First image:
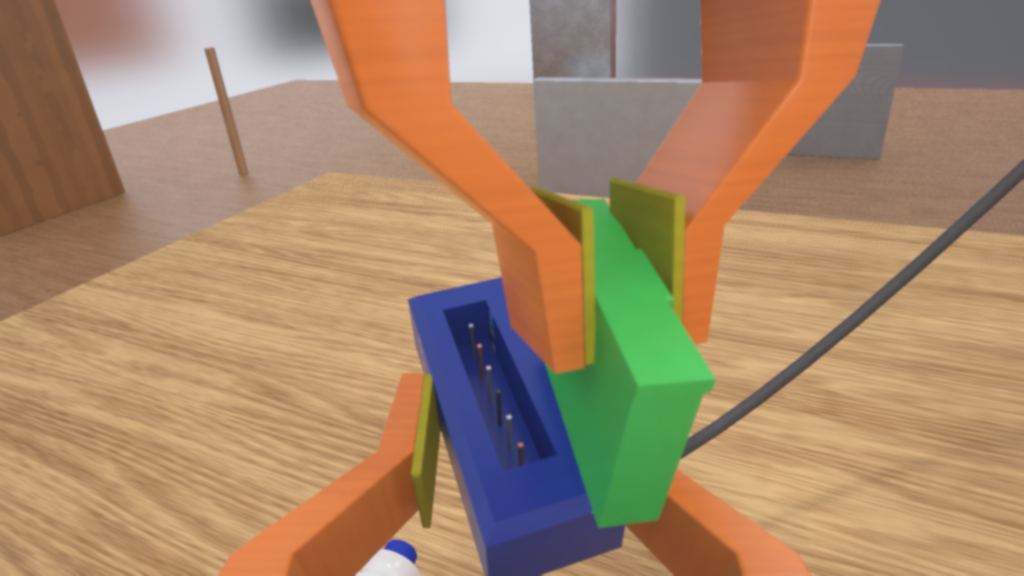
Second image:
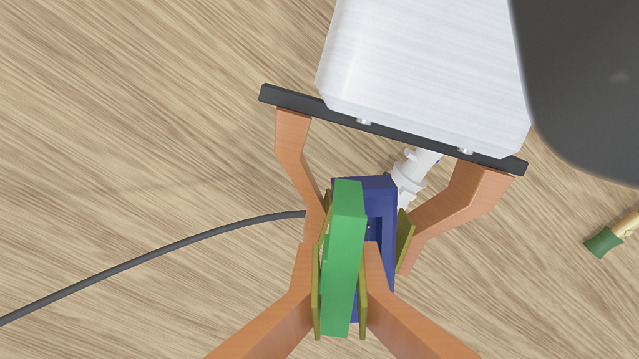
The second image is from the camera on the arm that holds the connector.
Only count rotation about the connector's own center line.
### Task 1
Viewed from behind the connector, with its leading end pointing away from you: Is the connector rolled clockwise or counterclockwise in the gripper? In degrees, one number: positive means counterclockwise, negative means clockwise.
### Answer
-8
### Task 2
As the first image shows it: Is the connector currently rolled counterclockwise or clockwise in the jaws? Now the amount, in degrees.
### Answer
Clockwise, 8°
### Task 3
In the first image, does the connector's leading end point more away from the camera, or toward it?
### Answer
Away
